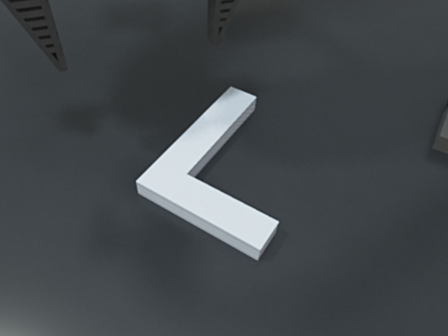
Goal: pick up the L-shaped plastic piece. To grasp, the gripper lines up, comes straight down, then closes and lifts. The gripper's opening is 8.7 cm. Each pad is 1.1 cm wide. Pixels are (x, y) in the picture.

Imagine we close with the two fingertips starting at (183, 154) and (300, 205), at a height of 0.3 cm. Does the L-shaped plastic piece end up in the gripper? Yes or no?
No
